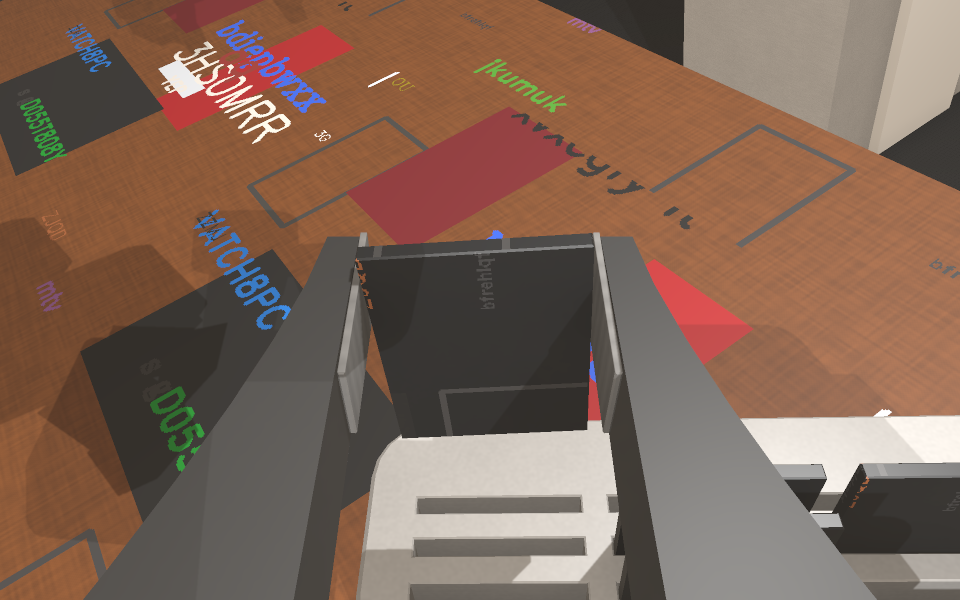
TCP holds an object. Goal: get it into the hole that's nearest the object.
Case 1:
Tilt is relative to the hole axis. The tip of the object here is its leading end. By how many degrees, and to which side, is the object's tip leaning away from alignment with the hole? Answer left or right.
2 degrees, right
